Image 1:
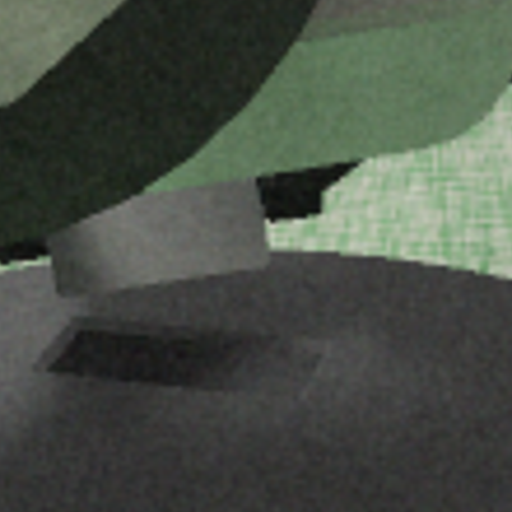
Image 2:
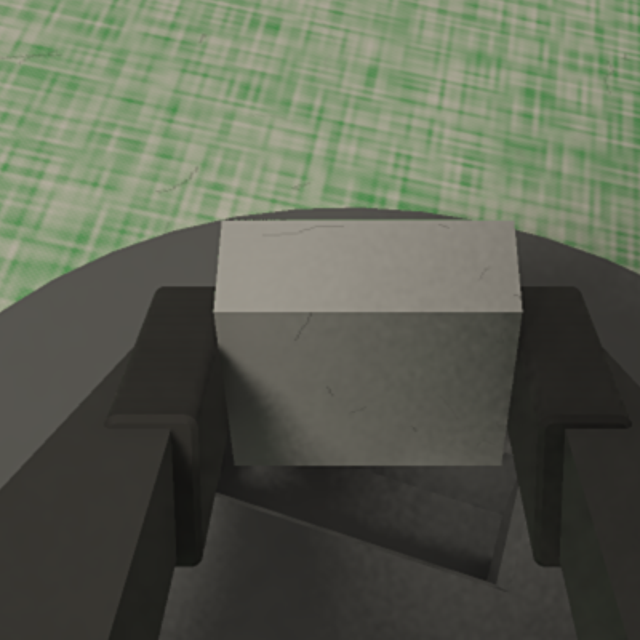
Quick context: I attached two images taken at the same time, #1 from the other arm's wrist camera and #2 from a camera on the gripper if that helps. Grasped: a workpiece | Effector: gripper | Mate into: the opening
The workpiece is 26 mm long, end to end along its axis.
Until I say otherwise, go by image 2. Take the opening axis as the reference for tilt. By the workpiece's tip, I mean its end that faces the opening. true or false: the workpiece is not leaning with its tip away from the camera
false
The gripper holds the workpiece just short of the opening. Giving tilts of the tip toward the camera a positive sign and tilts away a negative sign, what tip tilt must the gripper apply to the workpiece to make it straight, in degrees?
+7°
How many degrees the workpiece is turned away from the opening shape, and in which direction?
16° counterclockwise
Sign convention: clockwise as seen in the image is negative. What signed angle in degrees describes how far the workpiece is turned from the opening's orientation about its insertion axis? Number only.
16
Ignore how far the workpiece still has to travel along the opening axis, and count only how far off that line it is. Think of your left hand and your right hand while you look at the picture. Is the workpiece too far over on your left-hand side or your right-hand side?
It's too far over on the left-hand side.
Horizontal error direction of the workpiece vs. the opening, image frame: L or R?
L
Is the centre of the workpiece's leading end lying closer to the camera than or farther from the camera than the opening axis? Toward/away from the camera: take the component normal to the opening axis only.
closer
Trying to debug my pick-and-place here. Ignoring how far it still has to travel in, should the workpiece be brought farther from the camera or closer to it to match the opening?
Farther
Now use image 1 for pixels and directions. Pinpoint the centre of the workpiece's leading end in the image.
(163, 264)
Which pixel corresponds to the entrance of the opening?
(183, 355)
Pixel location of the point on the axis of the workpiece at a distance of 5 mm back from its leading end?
(157, 227)
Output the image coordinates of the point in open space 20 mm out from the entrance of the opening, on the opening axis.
(184, 207)
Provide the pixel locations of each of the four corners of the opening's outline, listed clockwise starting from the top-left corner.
(81, 319), (324, 344), (295, 395), (40, 367)
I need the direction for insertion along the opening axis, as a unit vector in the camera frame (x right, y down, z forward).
[0.03, 0.90, 0.43]
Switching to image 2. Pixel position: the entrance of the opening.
(369, 465)
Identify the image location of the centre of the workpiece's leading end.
(368, 420)
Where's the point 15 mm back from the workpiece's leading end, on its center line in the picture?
(368, 334)
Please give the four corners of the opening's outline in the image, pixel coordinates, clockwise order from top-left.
(251, 363), (527, 451), (499, 577), (201, 479)
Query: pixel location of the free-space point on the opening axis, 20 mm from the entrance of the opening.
(401, 350)
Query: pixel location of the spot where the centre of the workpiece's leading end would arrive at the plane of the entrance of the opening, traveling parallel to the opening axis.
(346, 500)
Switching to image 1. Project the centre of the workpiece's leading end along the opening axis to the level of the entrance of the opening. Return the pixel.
(163, 370)
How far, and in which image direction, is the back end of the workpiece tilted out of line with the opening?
9° to the left
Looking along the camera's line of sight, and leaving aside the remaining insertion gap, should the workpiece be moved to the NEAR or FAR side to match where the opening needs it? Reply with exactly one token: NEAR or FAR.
FAR
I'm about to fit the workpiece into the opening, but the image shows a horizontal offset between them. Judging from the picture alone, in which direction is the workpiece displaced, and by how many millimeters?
Left, 2 mm.
